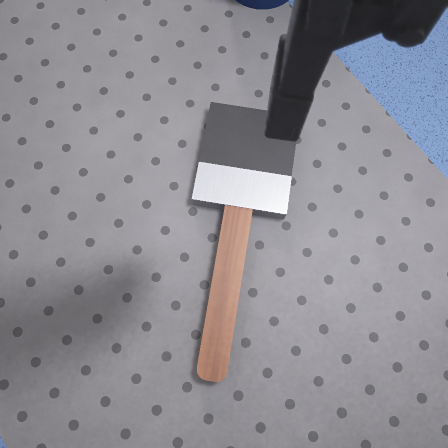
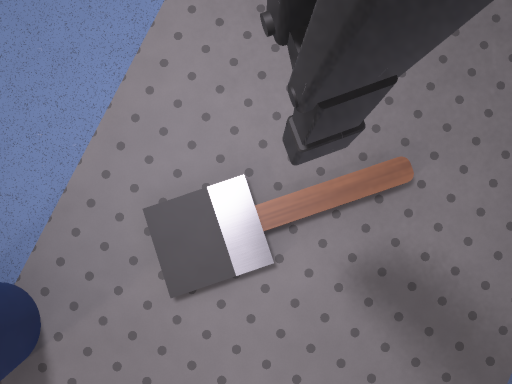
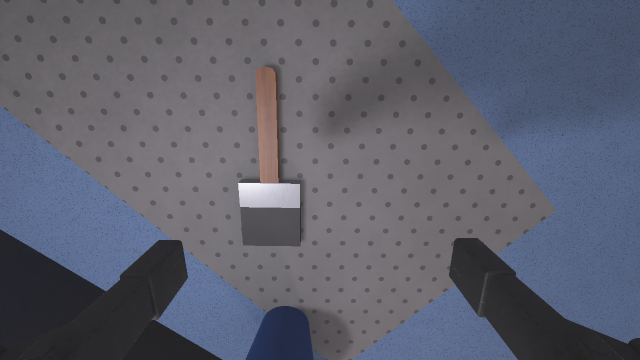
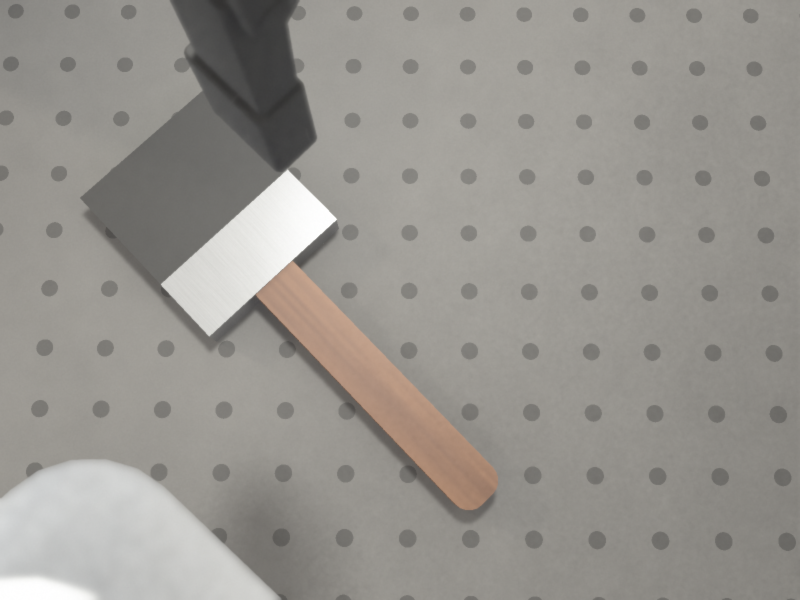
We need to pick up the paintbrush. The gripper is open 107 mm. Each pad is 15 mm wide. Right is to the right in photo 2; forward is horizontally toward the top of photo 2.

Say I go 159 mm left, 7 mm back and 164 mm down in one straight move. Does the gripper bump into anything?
No.
